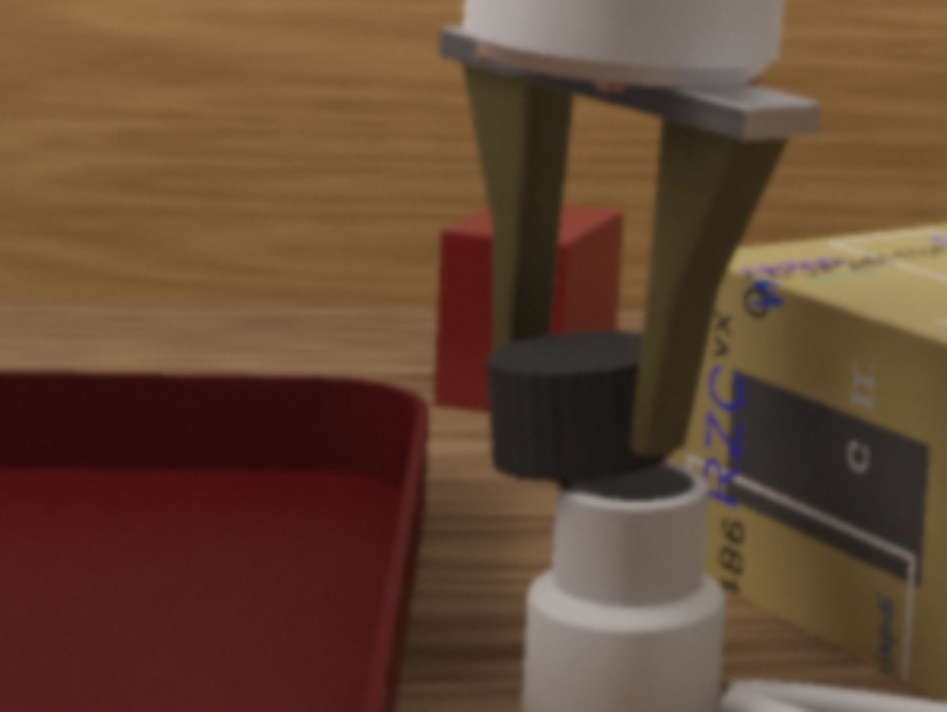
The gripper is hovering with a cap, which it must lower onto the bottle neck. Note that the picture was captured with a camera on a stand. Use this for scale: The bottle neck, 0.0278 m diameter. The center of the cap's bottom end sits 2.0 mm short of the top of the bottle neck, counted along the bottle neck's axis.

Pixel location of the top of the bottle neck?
[633, 481]
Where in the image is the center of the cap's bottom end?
[584, 455]
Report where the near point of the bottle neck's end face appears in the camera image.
[633, 505]
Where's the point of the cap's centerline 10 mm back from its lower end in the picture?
[581, 403]
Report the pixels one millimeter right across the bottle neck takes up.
5.4
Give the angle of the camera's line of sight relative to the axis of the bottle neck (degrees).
71.7
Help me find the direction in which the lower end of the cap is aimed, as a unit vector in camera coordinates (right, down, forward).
[0.04, 1.00, 0.07]
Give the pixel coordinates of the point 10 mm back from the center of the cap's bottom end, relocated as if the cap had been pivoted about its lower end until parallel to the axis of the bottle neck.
[586, 403]
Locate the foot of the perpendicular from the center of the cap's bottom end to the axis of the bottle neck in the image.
[634, 471]
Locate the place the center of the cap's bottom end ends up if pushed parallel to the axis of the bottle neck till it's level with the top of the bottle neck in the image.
[583, 466]
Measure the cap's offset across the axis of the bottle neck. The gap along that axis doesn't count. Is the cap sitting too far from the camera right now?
Yes
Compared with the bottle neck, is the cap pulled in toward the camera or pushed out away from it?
Pushed out
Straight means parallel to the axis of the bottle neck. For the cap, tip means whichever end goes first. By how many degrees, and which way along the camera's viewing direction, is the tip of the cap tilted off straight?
1.8° toward the camera
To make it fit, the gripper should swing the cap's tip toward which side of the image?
Left
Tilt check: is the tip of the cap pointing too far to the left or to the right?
right
